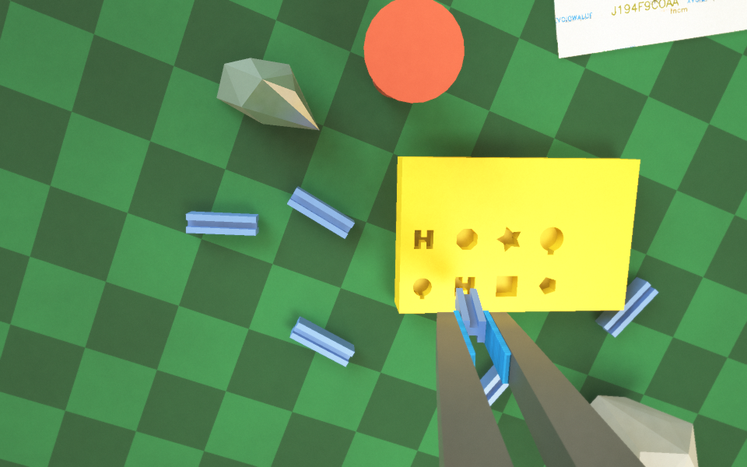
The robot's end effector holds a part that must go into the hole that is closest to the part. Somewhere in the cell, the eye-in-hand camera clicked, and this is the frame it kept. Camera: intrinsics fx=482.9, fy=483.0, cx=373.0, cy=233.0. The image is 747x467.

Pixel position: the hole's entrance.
(464, 286)
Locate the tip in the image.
(465, 297)
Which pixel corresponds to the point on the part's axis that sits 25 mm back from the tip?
(472, 328)
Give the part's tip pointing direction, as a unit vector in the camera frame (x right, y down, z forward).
[0.09, -0.28, 0.96]
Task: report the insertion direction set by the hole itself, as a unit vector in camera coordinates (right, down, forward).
[-0.08, -0.18, 0.98]
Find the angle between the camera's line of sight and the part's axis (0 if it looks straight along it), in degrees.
24 degrees
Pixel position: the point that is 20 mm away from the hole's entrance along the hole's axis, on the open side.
(479, 302)
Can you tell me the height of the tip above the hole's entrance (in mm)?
14.1 mm
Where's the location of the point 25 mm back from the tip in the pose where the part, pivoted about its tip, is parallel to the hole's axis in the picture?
(485, 320)
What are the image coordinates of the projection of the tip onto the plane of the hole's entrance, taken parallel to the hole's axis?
(456, 287)
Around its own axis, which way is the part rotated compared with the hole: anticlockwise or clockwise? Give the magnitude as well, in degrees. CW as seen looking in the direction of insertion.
Anticlockwise, 1 degree
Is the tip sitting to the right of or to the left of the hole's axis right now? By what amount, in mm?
Left, 3.5 mm
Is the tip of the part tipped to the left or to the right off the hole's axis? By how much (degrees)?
Right, 9 degrees
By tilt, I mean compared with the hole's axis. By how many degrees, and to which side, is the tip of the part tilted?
9° to the right
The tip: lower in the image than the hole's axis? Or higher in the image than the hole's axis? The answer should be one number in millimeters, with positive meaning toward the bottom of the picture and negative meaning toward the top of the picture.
0.0
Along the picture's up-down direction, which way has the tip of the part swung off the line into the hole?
Upward
